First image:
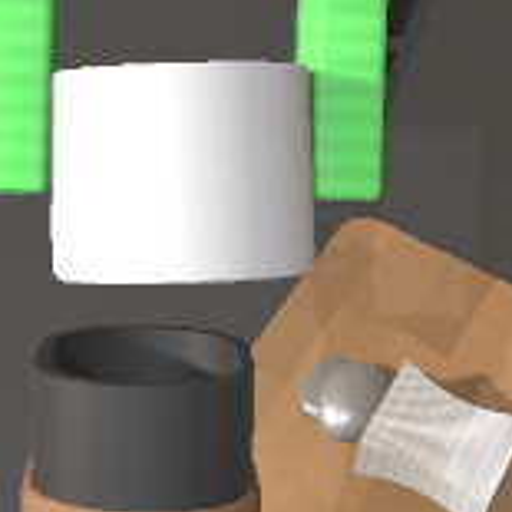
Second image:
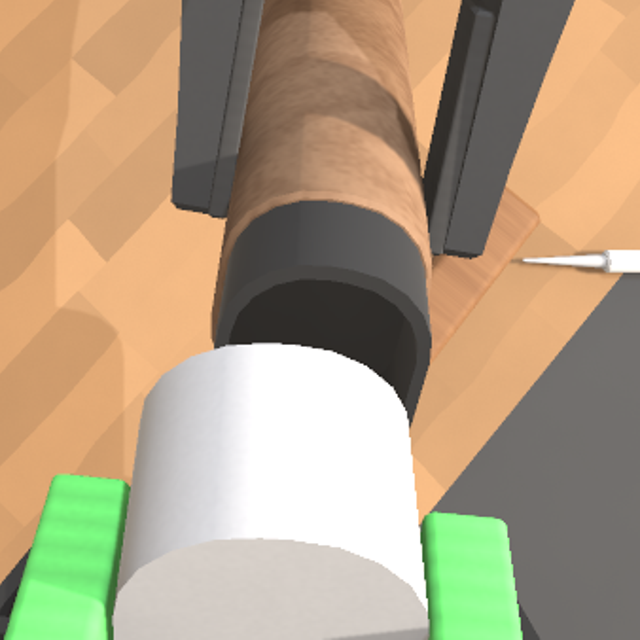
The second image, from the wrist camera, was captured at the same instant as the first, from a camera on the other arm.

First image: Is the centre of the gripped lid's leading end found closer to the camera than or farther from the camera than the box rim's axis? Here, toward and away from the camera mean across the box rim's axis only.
Farther
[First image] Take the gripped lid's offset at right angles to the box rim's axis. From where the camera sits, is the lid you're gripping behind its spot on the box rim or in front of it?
Behind
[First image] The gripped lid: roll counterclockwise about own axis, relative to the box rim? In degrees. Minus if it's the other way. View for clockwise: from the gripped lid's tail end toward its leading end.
+6
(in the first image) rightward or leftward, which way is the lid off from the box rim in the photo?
rightward
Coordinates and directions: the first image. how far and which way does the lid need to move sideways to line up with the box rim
4 mm left
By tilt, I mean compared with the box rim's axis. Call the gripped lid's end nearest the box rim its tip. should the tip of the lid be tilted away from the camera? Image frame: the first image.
yes
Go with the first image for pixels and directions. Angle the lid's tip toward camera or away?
away
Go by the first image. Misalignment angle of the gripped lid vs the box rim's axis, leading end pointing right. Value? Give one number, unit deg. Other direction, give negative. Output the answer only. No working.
+3
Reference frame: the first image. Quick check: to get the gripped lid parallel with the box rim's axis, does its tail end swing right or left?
Right
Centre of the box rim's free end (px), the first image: (144, 353)
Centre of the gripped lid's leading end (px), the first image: (180, 271)
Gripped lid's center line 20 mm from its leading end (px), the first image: (174, 89)
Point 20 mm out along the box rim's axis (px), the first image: (149, 164)
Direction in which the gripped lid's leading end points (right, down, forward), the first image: [0.03, 1.00, -0.07]
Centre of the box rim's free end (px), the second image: (316, 377)
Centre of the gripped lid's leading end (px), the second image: (271, 458)
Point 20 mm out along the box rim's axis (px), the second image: (312, 524)
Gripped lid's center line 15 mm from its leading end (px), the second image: (269, 589)
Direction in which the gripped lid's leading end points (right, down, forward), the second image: [0.06, -0.56, 0.83]
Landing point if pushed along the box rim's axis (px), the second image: (275, 404)
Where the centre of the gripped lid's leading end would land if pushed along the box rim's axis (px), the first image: (178, 344)
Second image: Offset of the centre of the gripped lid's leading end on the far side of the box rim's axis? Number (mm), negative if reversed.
+4
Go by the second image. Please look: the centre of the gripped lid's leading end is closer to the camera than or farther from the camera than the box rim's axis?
Farther
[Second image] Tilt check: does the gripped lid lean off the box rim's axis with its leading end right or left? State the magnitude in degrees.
Left, 2 deg
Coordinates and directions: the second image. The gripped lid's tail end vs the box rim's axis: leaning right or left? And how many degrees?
Right, 2 deg
